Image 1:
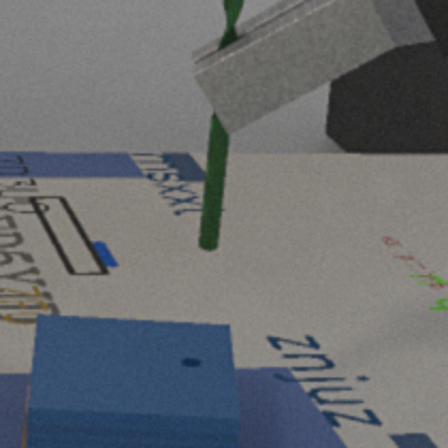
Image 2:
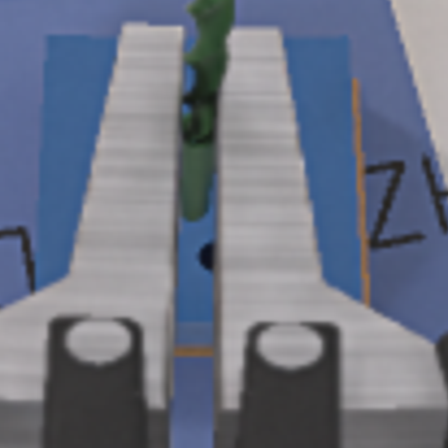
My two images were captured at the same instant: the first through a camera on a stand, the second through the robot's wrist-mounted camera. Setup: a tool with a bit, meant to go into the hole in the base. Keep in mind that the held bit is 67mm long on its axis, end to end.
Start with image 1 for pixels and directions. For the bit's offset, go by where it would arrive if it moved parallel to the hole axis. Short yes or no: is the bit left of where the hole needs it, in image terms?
No
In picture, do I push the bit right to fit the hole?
No
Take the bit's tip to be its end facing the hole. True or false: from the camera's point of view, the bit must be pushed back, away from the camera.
True
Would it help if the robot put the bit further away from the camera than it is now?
Yes
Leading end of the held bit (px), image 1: (207, 248)
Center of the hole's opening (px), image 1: (191, 362)
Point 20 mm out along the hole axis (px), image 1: (198, 281)
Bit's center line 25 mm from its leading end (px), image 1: (219, 137)
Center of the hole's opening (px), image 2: (214, 256)
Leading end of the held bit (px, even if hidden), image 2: (192, 206)
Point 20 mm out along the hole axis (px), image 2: (216, 217)
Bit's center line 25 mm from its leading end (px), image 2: (198, 142)
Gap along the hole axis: 29 mm
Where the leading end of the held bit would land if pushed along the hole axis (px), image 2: (191, 265)
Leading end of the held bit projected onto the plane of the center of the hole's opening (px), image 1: (197, 369)
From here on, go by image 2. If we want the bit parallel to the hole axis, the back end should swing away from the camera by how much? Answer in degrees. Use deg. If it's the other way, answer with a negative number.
1
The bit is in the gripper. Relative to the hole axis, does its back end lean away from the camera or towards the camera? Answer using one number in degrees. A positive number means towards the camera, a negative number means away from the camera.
1
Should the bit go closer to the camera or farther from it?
Farther
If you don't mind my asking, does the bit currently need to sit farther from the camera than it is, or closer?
farther
